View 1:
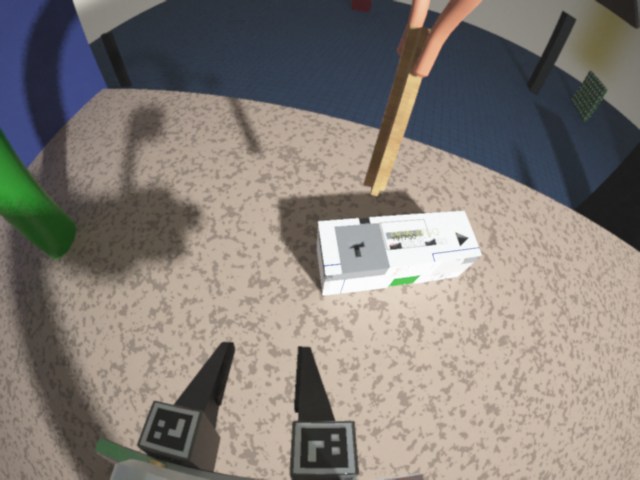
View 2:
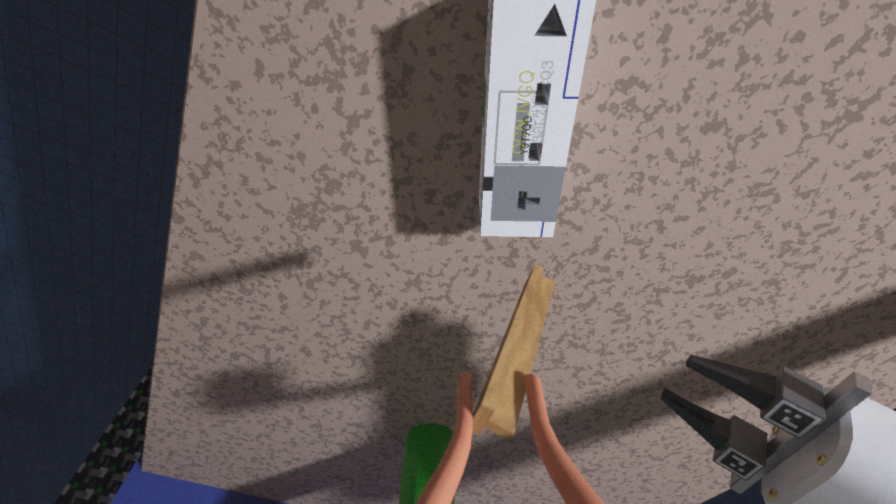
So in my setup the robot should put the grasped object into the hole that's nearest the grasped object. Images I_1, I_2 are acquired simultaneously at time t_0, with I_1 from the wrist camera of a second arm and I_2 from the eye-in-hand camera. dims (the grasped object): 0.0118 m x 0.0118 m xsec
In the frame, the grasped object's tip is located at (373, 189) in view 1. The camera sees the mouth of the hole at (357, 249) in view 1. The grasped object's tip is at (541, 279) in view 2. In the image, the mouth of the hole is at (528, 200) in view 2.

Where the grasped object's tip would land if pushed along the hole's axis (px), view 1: (355, 247)
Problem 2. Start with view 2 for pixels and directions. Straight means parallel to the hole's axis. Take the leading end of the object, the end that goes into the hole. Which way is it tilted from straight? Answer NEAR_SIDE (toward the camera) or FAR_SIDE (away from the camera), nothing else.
FAR_SIDE
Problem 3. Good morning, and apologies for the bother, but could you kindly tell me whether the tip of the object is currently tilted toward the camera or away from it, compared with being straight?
Away
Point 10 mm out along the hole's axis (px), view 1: (359, 243)
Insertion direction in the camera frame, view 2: [0.02, -0.60, 0.80]
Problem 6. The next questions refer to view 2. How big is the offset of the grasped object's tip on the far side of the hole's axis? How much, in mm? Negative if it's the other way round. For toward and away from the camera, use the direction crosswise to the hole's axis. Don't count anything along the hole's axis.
0.0
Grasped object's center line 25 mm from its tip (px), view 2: (532, 308)
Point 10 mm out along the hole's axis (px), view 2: (530, 210)
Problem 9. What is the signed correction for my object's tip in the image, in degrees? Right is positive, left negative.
-14°
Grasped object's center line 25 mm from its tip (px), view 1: (387, 148)
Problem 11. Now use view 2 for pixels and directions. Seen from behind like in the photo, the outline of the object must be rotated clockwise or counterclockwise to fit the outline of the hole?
counterclockwise
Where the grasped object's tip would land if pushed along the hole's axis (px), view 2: (525, 201)
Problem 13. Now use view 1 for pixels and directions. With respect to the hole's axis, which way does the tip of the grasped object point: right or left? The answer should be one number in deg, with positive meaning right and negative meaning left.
-1
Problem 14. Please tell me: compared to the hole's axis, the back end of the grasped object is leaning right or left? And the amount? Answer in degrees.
1° right
